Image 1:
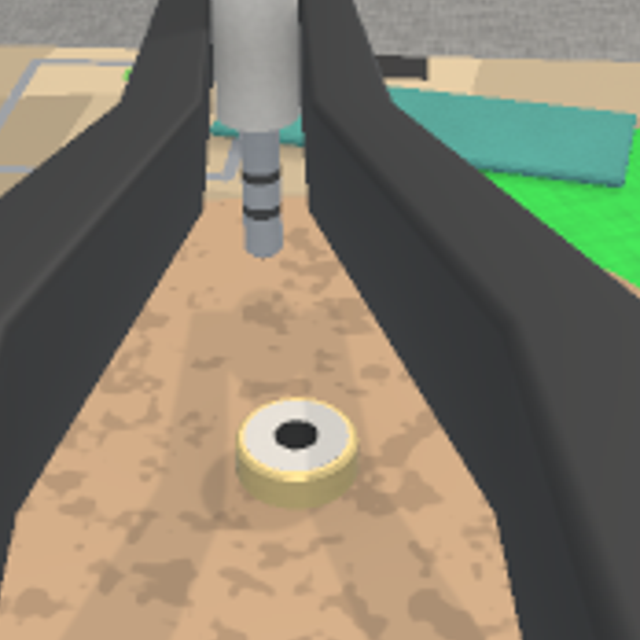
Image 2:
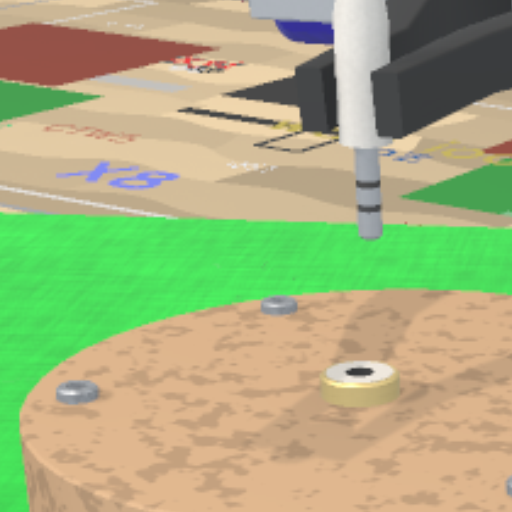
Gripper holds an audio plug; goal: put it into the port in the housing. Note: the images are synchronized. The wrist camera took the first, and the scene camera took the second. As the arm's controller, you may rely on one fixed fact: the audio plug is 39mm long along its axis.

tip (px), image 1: [264, 250]
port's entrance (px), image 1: [296, 435]
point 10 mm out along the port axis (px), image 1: [293, 344]
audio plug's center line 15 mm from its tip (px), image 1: [258, 101]
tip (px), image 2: [370, 237]
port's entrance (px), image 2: [359, 372]
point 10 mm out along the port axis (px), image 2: [356, 307]
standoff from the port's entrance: 20.6 mm
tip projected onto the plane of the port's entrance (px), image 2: [376, 372]
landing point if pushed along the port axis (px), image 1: [271, 441]
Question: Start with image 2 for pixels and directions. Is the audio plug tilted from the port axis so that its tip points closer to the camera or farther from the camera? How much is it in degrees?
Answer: 0°
